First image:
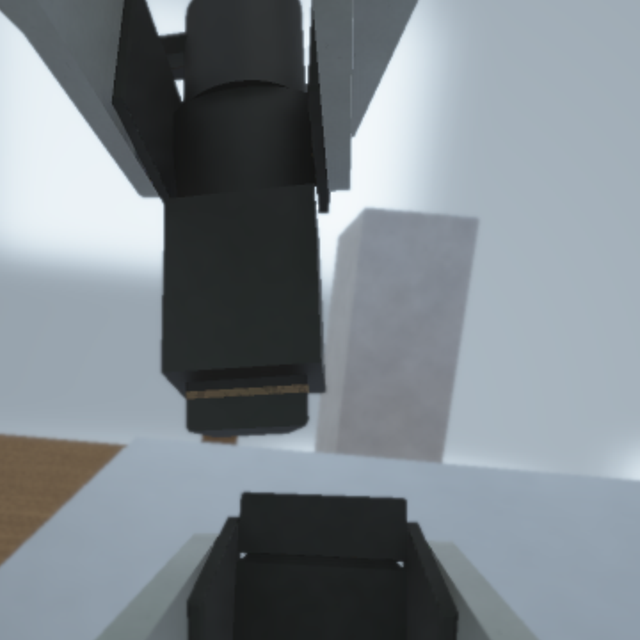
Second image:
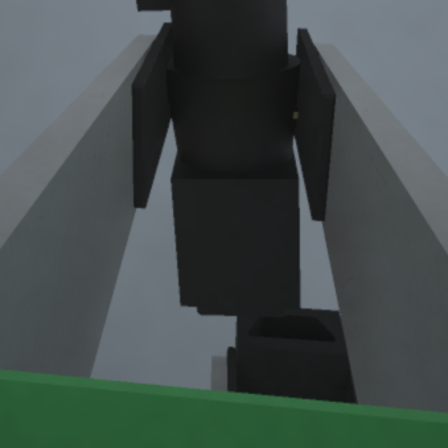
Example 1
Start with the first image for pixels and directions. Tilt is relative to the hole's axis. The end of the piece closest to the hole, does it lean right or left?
It leans right.
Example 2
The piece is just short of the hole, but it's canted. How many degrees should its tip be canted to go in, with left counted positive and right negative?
+4°
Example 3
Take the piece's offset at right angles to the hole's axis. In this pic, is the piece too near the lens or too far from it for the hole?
Too near
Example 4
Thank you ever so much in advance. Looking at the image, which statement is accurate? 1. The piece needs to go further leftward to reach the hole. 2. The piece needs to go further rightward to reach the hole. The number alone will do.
2
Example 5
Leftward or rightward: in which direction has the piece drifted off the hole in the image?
Leftward
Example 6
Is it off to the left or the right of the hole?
left
